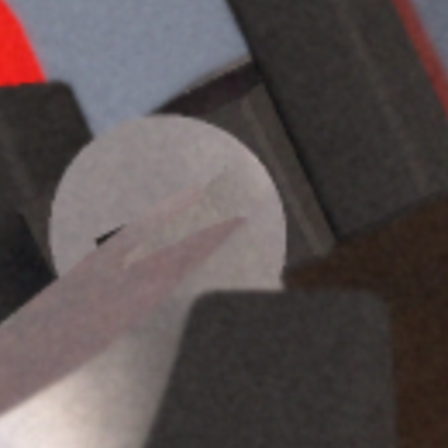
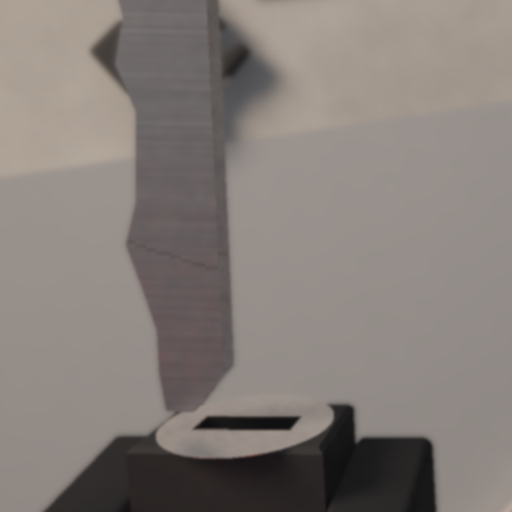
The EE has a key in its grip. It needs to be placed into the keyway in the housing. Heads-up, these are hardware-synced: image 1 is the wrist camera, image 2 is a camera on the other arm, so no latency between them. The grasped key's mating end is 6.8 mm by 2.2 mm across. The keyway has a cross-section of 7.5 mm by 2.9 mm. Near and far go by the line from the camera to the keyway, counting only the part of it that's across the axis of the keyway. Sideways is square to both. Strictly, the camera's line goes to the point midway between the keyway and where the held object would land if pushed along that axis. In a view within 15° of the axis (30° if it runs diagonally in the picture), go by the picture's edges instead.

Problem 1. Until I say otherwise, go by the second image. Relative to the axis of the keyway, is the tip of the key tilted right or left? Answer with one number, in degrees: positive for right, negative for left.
-1
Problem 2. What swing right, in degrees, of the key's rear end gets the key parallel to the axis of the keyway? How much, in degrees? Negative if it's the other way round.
-1
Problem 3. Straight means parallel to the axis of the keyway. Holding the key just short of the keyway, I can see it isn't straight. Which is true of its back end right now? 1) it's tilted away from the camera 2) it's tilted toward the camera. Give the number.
2
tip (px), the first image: (222,191)
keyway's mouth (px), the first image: (167,234)
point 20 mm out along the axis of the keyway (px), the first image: (60,340)
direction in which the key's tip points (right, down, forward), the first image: [0.13, -0.05, 0.99]
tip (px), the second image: (185,406)
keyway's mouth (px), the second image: (247,423)
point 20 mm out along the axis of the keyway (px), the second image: (228,158)
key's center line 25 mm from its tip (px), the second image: (166,62)
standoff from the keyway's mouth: 1.7 mm
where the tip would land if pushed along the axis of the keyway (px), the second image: (187,428)
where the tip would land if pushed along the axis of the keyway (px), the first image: (229,184)
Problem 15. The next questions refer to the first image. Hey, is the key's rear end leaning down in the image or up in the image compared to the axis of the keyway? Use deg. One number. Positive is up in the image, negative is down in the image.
0
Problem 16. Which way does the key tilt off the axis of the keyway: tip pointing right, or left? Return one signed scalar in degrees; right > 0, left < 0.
2
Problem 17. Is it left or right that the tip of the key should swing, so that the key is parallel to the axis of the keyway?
left
